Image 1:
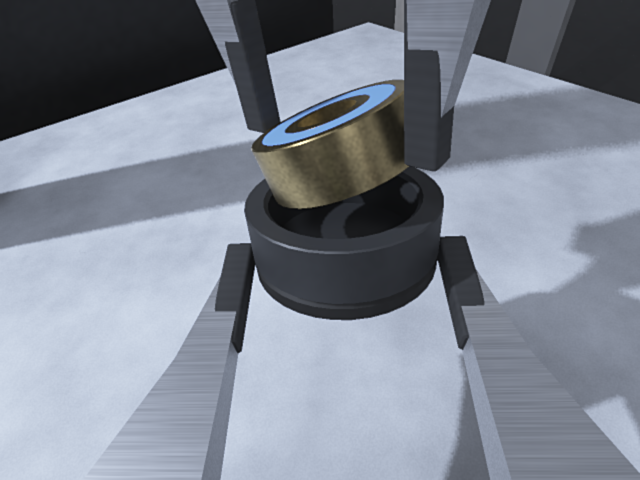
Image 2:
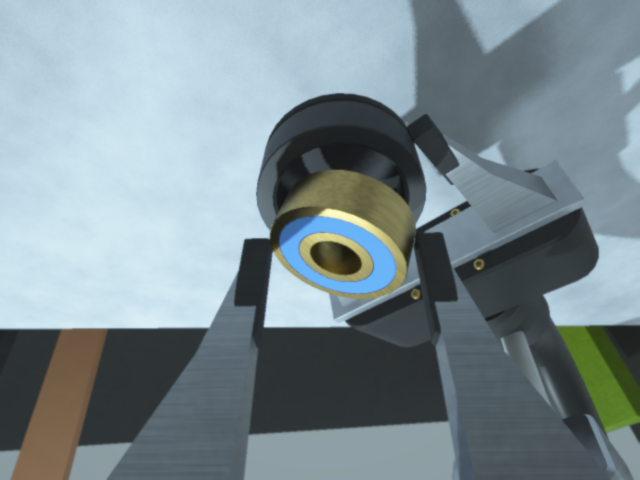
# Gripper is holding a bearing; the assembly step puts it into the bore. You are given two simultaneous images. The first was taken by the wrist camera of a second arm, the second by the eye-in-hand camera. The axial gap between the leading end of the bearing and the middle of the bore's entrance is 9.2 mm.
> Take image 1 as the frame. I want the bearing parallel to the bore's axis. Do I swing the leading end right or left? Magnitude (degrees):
left, 18 deg

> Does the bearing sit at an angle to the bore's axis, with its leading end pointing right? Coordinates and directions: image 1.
yes

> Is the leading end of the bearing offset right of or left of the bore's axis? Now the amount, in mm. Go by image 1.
right, 1.6 mm

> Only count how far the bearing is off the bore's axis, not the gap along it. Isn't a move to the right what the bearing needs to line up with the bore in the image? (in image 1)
No

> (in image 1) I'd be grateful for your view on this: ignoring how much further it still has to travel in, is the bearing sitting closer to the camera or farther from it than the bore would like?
closer

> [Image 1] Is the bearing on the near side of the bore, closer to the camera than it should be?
Yes

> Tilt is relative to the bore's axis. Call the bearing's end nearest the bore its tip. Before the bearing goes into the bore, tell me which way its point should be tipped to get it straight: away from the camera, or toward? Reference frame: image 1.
Away

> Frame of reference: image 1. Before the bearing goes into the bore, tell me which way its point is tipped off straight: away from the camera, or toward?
Toward

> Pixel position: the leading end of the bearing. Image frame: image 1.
x=346, y=167

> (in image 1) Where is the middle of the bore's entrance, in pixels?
x=342, y=194

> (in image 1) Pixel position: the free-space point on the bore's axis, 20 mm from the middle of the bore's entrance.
x=338, y=125

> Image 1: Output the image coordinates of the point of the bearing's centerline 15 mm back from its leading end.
x=326, y=114

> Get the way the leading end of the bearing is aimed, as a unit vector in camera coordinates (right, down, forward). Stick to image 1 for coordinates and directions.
[0.37, 0.82, 0.45]

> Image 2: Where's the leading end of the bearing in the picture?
x=348, y=222

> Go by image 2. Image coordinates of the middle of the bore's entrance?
x=340, y=203

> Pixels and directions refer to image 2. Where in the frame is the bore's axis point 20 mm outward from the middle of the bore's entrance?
x=341, y=244

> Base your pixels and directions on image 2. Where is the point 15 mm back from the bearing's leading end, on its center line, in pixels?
x=335, y=258

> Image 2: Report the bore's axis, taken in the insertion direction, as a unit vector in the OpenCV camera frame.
[0.02, -0.69, 0.72]

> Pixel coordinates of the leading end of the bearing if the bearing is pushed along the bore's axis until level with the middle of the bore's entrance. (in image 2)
x=347, y=204

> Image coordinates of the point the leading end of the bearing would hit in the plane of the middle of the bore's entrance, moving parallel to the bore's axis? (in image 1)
x=347, y=196
